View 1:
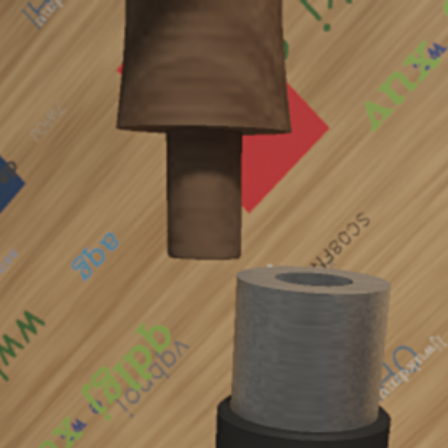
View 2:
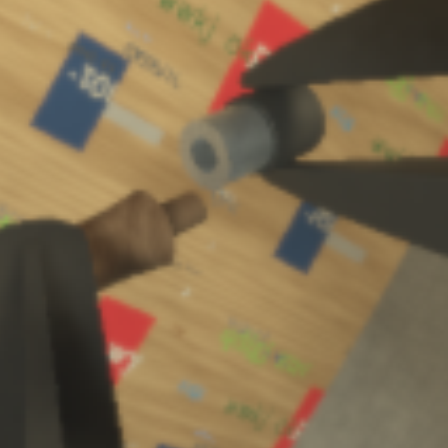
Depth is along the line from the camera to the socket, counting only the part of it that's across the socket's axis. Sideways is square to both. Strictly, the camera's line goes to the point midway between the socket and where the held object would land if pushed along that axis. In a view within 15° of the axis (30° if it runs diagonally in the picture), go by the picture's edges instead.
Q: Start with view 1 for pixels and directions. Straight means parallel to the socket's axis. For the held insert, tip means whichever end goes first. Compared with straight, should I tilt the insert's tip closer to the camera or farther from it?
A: Farther from the camera.
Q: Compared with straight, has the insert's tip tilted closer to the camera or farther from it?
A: Closer to the camera.
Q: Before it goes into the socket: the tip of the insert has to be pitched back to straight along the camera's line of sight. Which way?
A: Away from the lens
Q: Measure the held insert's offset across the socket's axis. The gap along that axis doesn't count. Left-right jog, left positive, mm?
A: -12 mm
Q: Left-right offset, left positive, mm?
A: 12 mm
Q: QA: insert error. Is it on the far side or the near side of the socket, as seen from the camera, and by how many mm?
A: Far side, 6 mm
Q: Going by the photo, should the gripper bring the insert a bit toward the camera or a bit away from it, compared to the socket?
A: A bit toward the camera, 6 mm.
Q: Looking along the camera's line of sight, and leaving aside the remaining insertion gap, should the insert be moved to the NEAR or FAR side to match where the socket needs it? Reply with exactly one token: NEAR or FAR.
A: NEAR
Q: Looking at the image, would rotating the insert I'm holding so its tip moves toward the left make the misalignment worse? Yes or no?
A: No
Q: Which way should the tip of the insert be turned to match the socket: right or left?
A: Left
